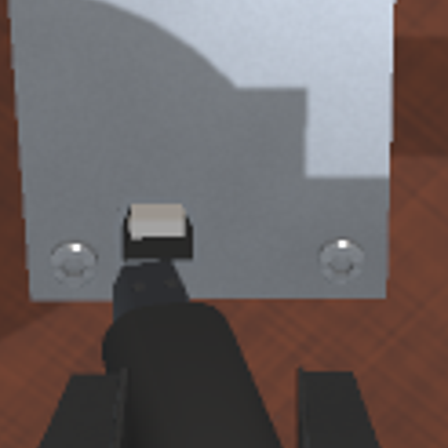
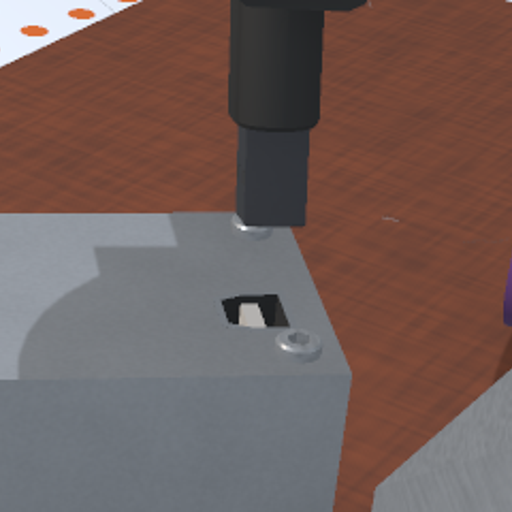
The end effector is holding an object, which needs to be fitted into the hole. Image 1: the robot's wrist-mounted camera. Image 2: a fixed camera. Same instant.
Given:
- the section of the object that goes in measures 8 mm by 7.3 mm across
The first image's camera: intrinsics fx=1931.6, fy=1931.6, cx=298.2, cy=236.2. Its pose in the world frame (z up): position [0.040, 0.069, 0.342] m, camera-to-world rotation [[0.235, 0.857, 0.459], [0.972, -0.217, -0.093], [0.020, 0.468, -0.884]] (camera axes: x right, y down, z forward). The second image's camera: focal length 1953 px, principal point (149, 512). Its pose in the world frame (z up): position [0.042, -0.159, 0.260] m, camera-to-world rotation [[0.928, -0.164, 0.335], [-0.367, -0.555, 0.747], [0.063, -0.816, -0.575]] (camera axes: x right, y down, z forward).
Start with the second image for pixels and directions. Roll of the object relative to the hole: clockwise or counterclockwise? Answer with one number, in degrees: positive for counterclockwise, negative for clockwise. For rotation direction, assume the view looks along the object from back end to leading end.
-0.4

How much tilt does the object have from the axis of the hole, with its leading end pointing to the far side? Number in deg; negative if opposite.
-11.9

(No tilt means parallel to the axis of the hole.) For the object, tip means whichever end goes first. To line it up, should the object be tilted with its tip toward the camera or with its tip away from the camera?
Tilt it 11.9° with its tip away from the camera.

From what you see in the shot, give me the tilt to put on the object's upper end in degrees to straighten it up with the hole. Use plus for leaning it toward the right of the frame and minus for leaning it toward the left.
4.0°

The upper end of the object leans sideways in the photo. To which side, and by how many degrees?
Left, 4.0°

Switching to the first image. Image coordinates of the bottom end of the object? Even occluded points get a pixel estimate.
(147, 290)

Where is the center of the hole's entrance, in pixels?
(157, 232)

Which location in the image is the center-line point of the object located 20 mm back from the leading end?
(180, 380)

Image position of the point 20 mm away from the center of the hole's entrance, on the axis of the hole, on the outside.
(148, 318)

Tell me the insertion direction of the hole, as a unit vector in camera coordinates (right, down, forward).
[-0.02, -0.47, 0.88]

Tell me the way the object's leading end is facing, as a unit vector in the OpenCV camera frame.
[-0.24, -0.44, 0.87]

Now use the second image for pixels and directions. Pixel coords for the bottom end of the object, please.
(269, 219)

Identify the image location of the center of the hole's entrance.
(254, 311)

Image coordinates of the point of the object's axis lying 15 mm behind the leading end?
(273, 95)

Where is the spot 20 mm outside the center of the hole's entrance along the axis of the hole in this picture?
(270, 164)

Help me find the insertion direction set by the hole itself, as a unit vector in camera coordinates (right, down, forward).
[-0.06, 0.82, 0.57]

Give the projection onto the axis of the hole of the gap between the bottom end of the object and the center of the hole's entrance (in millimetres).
13 mm

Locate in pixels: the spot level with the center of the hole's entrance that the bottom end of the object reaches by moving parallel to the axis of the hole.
(258, 313)

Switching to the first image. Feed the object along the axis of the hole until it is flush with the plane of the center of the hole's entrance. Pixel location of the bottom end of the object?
(152, 236)

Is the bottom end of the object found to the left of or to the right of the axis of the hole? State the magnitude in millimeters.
0 mm

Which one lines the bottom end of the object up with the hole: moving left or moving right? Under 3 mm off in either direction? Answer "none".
none
